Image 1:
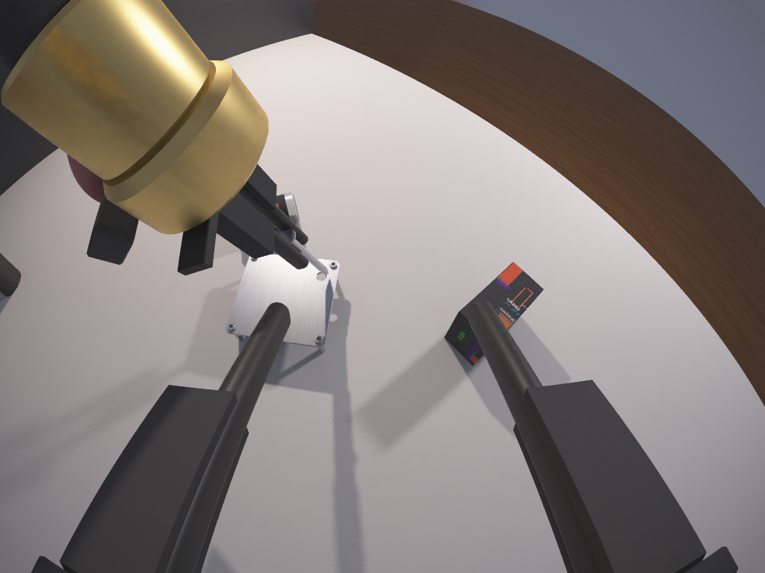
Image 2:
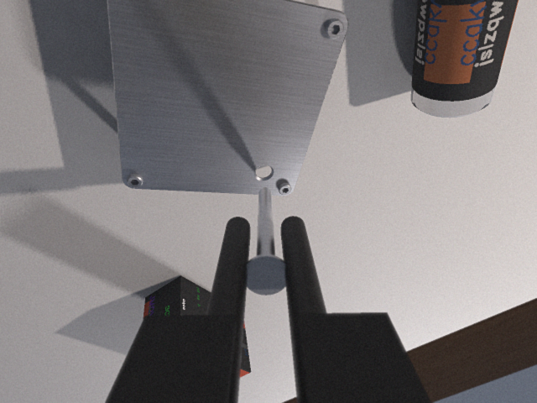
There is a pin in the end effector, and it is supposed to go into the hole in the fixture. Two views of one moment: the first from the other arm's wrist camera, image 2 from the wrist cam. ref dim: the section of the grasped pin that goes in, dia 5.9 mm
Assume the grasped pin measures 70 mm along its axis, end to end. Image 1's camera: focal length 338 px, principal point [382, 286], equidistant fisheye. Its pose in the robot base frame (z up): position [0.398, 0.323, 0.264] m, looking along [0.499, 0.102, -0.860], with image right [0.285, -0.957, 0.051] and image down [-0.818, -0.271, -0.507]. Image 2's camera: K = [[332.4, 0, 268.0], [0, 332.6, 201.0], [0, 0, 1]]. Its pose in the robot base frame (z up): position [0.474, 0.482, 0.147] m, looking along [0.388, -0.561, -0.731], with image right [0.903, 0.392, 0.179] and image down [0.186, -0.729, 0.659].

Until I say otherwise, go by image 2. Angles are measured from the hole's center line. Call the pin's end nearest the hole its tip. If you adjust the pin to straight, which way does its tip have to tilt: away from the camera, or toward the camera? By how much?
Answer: Toward the camera, 21 degrees
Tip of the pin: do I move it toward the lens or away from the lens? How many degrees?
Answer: Toward the lens, 21°
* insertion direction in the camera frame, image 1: [-0.05, 0.51, 0.86]
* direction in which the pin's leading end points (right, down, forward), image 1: [0.26, 0.31, 0.91]
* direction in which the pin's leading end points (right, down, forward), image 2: [-0.01, -0.39, 0.92]
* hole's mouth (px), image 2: [264, 173]
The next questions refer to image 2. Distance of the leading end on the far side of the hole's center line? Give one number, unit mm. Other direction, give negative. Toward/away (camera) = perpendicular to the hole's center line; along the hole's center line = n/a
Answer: 6
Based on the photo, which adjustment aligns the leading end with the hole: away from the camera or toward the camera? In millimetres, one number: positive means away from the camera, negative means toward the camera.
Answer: -6
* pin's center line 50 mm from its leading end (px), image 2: [265, 239]
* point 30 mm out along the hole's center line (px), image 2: [276, 217]
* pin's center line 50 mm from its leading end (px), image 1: [300, 249]
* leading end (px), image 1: [328, 273]
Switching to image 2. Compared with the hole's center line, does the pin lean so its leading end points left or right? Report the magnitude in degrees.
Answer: right, 5°
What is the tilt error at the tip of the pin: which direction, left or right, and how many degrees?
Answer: Right, 5°
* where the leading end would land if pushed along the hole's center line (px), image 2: [264, 183]
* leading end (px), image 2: [265, 187]
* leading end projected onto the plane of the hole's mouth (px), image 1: [328, 275]
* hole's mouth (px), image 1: [321, 276]
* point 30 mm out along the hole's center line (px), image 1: [317, 255]
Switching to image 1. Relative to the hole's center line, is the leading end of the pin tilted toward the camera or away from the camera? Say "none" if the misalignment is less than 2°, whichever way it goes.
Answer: away
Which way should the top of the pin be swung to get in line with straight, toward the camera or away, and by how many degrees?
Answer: Away from the camera, 7°
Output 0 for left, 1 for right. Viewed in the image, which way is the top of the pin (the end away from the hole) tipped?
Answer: 0
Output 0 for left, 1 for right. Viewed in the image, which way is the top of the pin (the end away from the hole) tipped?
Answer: 0
